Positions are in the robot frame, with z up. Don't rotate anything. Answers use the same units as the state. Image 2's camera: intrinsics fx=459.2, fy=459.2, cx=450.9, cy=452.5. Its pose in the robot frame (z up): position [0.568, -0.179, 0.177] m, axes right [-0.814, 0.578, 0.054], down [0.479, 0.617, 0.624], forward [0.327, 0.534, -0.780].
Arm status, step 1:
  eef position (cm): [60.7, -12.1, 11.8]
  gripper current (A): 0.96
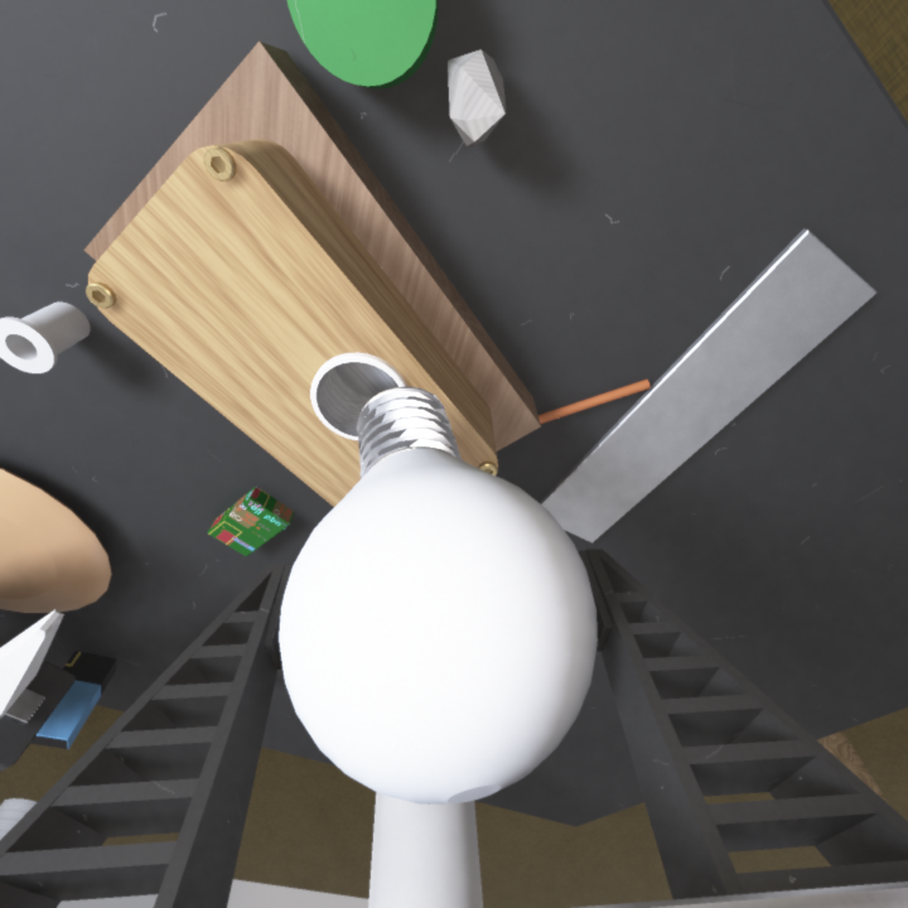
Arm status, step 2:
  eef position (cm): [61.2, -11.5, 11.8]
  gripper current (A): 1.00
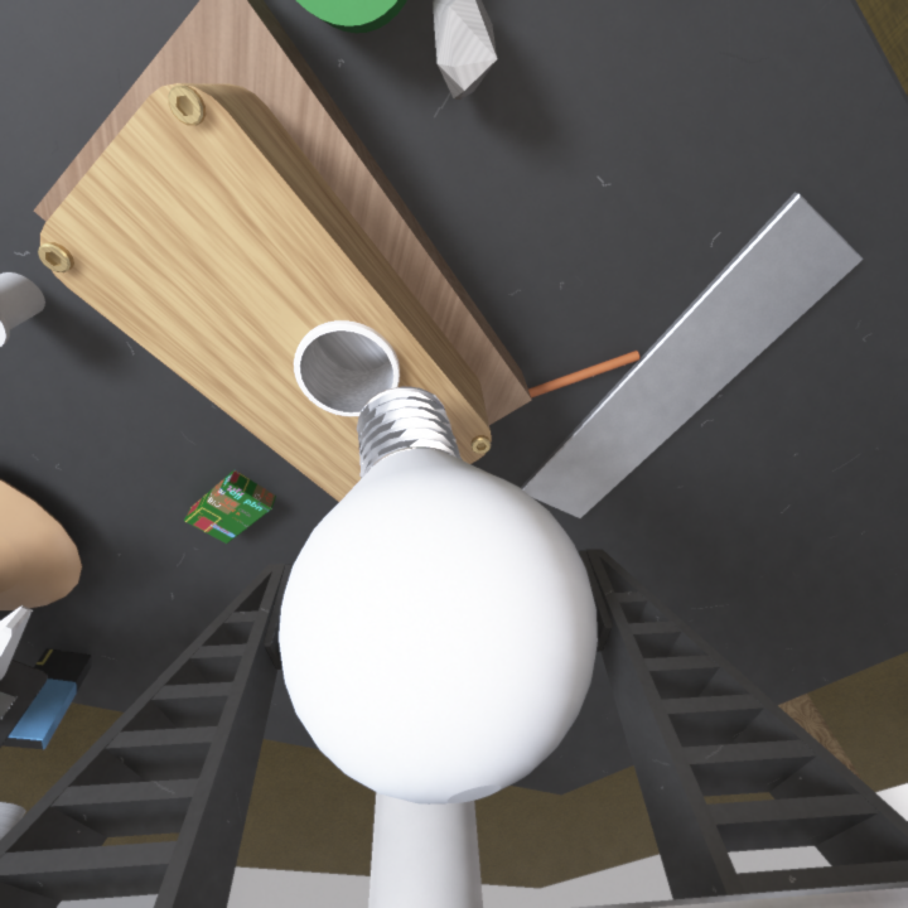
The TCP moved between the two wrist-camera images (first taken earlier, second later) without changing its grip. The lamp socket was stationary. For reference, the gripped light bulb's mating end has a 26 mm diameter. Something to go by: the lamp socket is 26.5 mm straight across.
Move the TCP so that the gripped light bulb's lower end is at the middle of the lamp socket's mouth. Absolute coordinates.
[61.9, -13.2, 10.7]

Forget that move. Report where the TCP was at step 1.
[60.7, -12.1, 11.8]
